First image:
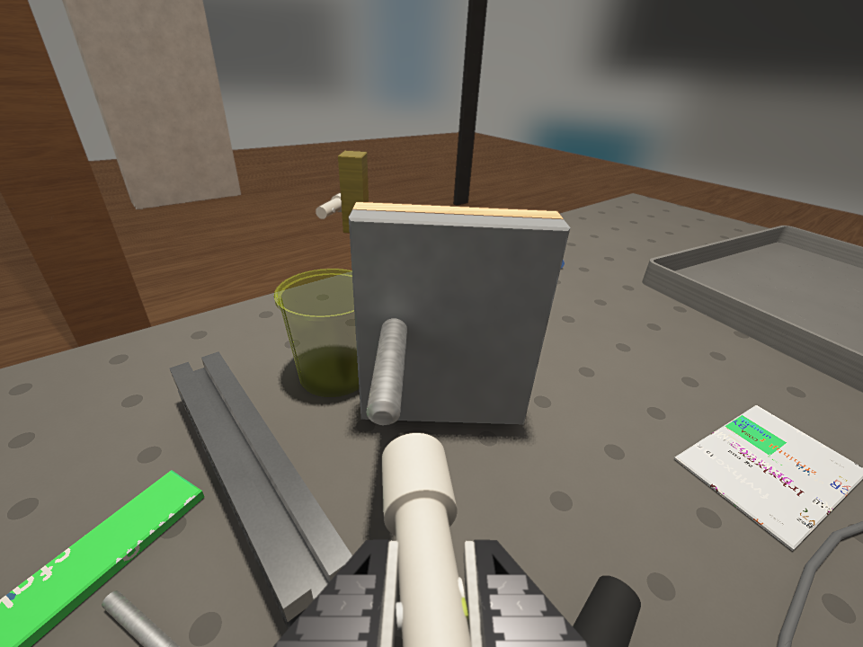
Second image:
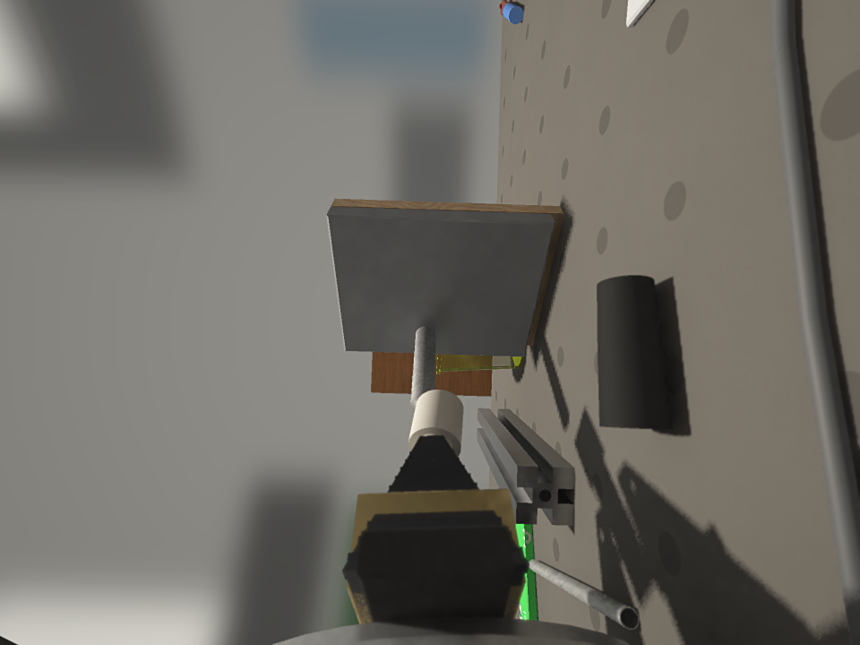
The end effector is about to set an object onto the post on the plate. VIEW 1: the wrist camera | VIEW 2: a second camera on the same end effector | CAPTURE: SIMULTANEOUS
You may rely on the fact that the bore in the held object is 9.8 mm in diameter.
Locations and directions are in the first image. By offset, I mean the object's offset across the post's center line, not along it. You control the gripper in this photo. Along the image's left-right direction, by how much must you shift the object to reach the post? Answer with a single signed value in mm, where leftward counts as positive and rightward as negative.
+9.1 mm

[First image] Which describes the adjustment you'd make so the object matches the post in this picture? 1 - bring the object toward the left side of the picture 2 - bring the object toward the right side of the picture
1

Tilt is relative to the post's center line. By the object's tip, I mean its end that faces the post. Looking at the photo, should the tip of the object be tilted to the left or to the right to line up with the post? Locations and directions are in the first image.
To the right.

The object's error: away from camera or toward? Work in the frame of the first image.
Away from the camera.

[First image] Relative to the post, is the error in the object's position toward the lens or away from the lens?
Away from the lens

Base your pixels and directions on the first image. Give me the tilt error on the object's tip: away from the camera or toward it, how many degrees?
Away from the camera, 6.1°

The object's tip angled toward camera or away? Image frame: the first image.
away

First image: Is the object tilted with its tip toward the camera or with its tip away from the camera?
It's tilted 6.1° with its tip away from the camera.
